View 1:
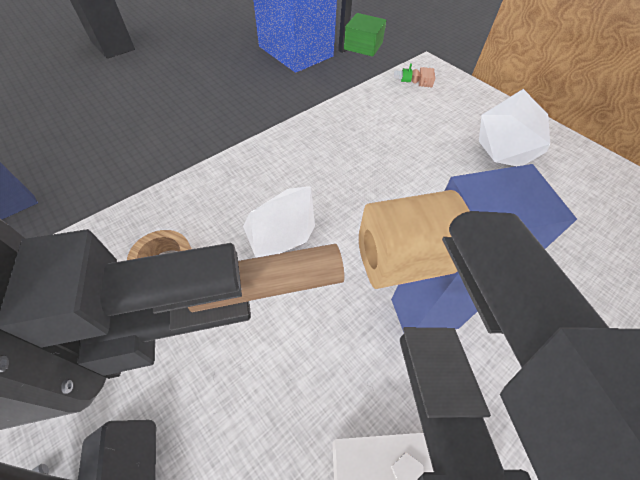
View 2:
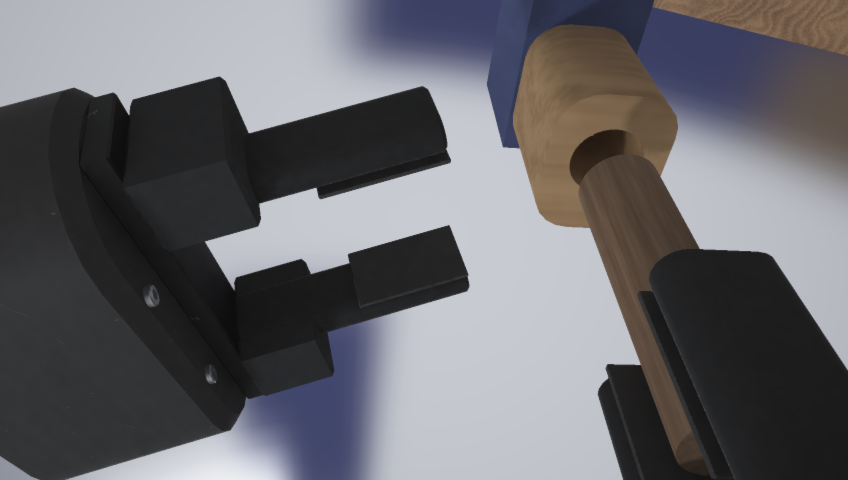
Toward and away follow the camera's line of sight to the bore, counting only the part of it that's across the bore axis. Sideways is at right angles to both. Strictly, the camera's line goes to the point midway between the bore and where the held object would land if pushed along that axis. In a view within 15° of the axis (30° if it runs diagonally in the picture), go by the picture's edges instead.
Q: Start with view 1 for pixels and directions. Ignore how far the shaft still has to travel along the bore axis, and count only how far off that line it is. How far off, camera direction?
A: 1.5 mm too far from the camera.
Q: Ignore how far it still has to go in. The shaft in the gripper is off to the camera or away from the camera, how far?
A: Away from the camera, 1.5 mm.
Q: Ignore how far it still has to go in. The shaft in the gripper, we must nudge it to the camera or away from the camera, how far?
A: To the camera, 1.5 mm.
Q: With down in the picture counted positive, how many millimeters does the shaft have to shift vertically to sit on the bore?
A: -3.2 mm
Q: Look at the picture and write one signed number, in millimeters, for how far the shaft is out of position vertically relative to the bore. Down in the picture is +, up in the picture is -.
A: +3.2 mm
